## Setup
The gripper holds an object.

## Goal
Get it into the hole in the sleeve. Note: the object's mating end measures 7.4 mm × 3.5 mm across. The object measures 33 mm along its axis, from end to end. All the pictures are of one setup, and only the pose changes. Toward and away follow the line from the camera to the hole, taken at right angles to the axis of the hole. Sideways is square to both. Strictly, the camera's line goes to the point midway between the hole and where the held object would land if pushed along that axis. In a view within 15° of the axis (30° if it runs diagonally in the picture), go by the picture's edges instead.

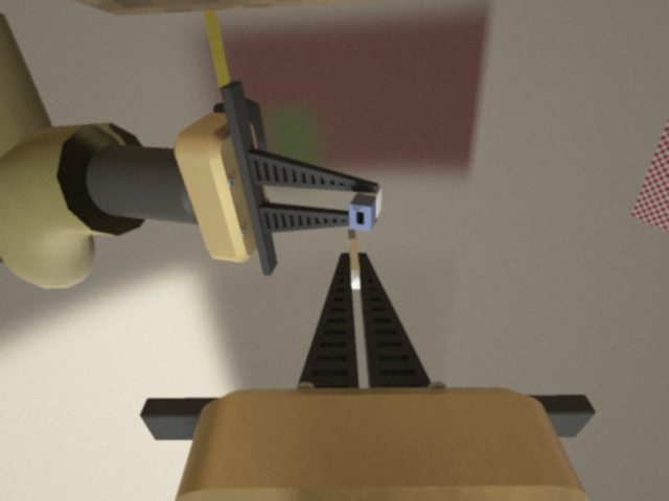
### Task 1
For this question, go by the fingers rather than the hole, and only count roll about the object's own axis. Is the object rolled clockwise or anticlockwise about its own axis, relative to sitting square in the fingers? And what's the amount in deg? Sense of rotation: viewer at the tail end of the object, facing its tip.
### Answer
2° anticlockwise
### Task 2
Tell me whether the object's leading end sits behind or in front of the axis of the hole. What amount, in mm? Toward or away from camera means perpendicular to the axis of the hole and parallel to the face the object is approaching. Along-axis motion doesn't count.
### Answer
2.2 mm in front
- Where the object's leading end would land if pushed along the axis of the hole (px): (361, 215)
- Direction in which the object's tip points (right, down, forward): [-0.01, -0.60, 0.80]

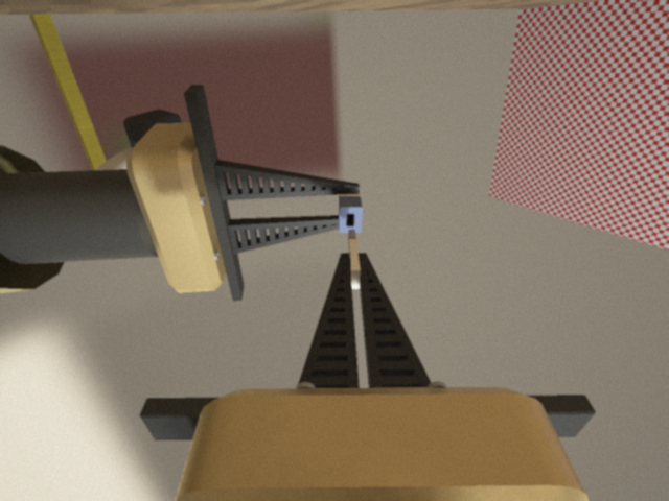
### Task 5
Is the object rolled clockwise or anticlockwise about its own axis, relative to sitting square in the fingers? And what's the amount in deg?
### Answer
0°
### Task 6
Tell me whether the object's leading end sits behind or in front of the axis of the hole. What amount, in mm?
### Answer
0.0 mm
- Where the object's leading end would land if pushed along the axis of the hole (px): (350, 220)
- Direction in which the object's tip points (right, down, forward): [-0.01, -0.60, 0.80]

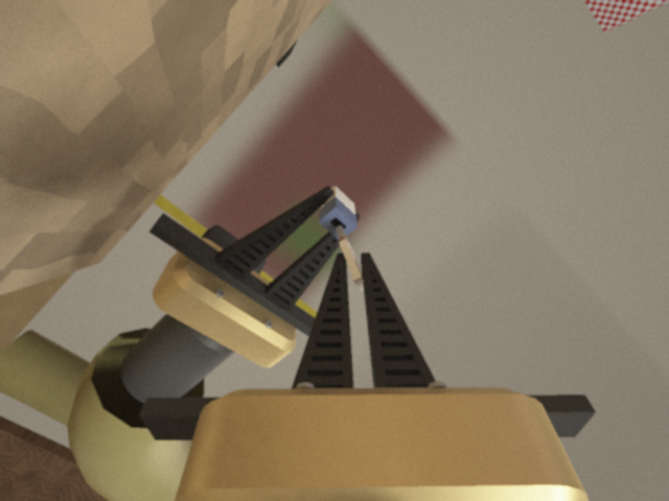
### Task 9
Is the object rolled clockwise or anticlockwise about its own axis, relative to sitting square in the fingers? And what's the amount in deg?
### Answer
24° anticlockwise
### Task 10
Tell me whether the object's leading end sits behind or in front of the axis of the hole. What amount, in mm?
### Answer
1.2 mm behind
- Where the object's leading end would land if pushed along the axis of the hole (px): (340, 226)
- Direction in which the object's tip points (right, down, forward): [-0.26, -0.74, 0.62]
